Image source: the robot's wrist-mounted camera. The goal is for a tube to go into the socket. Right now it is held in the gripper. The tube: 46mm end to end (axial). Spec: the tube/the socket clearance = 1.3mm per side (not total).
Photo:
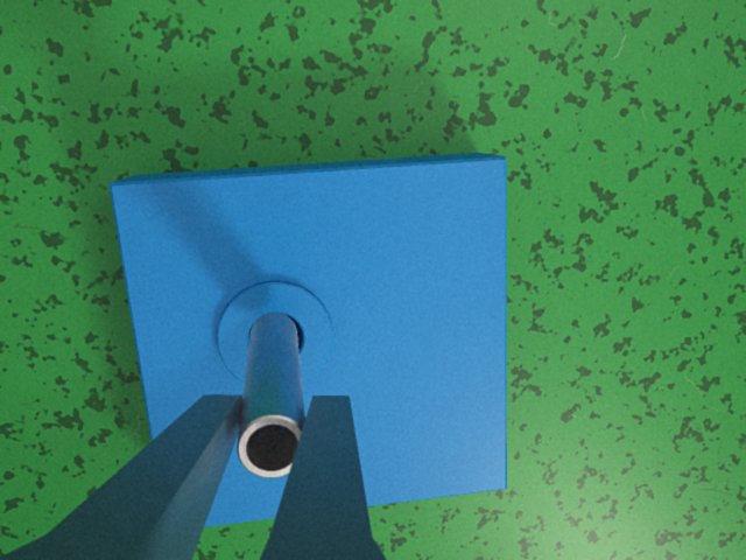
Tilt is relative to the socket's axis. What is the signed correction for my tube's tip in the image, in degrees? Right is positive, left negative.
2°
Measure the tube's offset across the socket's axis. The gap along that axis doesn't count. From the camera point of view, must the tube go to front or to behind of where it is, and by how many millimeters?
To behind, 4 mm
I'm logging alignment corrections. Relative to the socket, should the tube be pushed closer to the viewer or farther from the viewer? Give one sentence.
It should be pushed farther from the viewer.
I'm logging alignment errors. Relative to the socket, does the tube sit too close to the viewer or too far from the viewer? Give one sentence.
It sits too close to the viewer.
